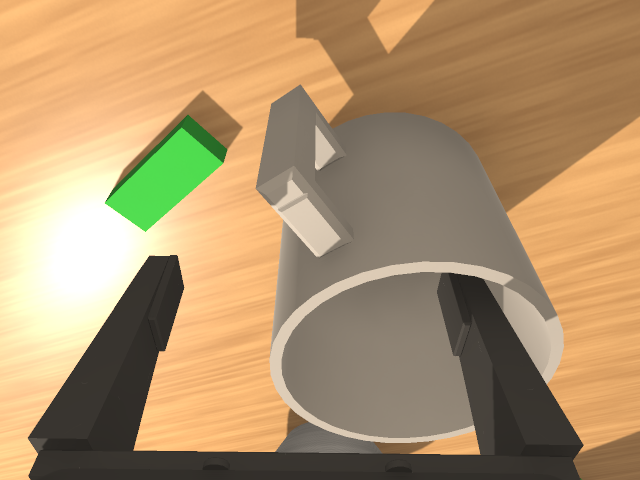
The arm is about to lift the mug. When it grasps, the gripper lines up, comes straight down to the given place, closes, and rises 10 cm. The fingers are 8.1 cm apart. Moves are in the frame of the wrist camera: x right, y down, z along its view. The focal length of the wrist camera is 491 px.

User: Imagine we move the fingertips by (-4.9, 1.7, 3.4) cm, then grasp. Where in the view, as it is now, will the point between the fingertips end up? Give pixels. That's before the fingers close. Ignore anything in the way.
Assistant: (185, 312)

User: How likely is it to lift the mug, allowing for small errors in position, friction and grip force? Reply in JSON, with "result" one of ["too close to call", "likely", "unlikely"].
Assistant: {"result": "unlikely"}
